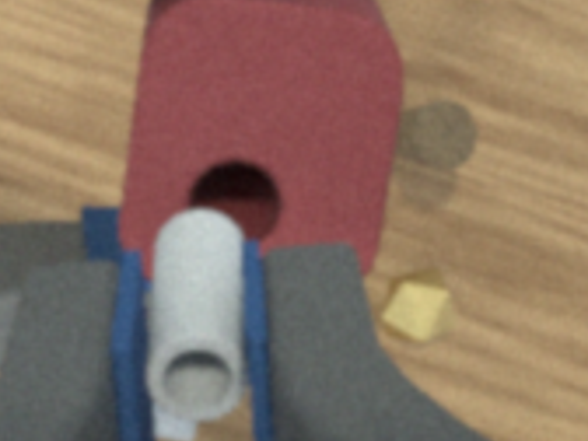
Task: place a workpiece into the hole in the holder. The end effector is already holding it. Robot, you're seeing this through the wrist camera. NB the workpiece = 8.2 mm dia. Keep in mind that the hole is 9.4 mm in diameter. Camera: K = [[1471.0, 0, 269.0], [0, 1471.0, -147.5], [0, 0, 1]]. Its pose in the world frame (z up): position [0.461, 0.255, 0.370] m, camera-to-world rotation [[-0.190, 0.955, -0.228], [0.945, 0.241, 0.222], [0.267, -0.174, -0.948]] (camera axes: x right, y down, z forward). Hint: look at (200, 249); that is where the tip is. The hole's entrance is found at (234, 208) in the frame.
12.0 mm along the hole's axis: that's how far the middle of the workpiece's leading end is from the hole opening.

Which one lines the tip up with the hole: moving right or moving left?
Right

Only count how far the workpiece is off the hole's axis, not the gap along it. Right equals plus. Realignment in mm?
3.4 mm

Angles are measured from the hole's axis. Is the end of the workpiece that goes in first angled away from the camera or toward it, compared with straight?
toward

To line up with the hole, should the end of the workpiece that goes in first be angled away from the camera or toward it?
away

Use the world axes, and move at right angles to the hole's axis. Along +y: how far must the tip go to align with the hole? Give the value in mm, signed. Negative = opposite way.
3.5

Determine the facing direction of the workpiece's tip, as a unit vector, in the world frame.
[-0.48, 0.11, -0.87]

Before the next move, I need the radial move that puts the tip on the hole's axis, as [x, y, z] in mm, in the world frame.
[0.2, 3.5, 0.5]

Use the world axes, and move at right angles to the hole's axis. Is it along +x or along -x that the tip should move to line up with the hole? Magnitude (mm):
+x, 0.2 mm

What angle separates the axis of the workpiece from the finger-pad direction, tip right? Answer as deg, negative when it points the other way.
1

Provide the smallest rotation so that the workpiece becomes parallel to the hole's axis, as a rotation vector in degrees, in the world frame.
[1, -7, -2]
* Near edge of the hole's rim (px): (233, 163)
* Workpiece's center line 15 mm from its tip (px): (198, 348)
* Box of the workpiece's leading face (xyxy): [155, 210, 244, 289]
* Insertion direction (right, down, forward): [-0.04, -0.15, 0.99]
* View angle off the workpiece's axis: 31°
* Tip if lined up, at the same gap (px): (237, 259)
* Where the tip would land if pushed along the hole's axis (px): (200, 199)
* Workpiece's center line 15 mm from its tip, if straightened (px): (199, 327)
